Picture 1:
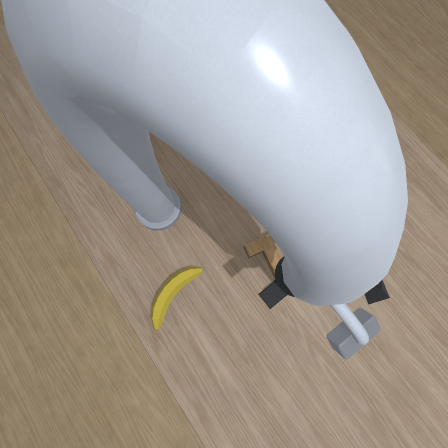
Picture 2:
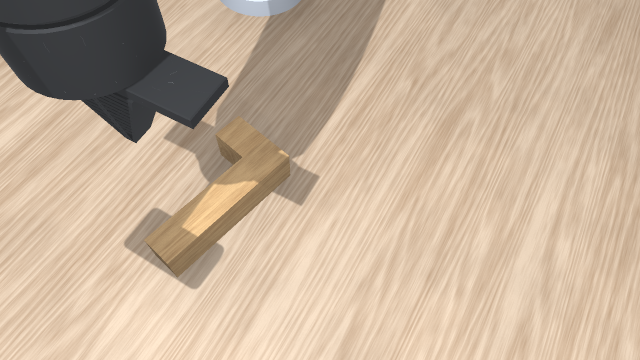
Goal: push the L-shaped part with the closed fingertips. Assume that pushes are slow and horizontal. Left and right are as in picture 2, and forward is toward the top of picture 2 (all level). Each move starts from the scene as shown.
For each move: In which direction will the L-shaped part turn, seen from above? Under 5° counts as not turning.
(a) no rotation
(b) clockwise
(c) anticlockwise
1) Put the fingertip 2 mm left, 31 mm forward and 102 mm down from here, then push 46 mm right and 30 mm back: c
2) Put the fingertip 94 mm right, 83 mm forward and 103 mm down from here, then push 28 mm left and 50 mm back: b
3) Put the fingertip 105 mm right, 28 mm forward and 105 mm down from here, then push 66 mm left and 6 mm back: c
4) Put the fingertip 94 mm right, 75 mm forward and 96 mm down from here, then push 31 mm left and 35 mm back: a
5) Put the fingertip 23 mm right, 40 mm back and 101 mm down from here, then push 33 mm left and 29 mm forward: b
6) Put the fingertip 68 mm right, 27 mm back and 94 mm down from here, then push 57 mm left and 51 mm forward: b
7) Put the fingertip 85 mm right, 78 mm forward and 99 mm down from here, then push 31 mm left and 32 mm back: a
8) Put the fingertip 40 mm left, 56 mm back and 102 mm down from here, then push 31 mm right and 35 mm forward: a
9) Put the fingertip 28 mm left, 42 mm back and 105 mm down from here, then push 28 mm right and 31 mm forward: a
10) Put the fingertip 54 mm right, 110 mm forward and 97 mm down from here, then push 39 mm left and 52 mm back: c
